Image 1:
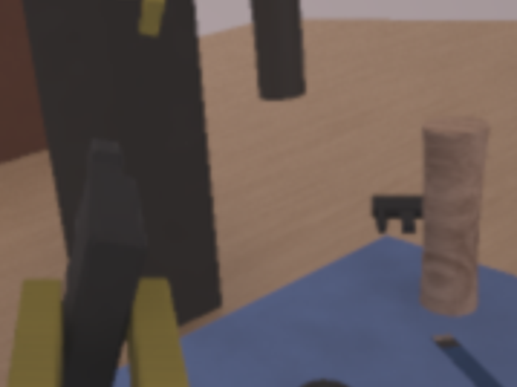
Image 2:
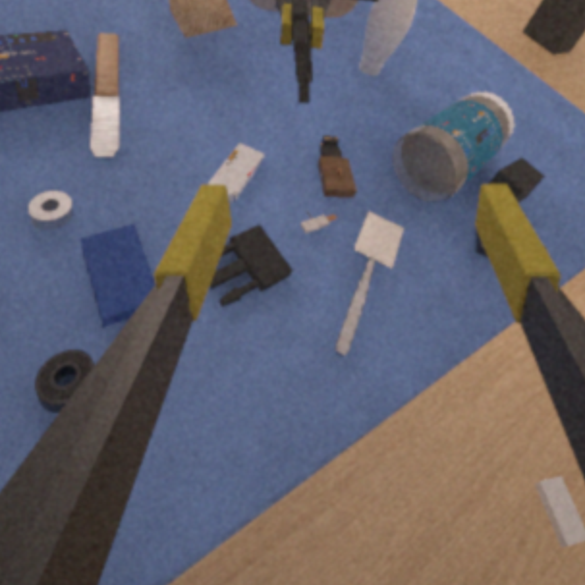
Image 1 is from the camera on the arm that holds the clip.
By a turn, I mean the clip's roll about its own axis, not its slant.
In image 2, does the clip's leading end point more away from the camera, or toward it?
Toward
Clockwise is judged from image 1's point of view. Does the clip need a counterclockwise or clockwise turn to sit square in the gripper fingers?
Counterclockwise
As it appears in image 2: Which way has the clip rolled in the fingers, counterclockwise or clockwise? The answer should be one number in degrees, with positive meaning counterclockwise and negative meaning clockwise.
+10
